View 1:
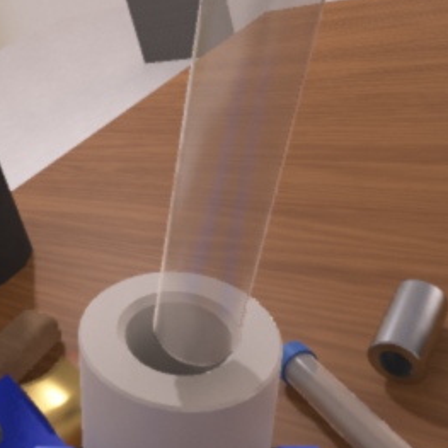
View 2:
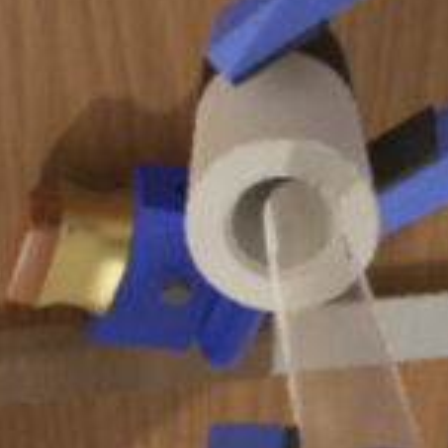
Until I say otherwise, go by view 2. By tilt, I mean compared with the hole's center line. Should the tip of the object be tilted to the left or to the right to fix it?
The tip should be tilted to the right.
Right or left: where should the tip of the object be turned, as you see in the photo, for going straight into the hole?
right
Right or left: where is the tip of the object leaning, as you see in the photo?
left
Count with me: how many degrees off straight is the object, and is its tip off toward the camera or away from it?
8 degrees, away from the camera.
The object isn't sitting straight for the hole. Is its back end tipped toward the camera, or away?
Toward
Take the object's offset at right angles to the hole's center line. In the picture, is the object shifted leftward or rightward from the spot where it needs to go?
It's shifted rightward.
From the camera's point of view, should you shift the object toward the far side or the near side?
The far side
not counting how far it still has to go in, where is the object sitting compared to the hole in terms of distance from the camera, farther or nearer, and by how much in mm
nearer, 3.6 mm
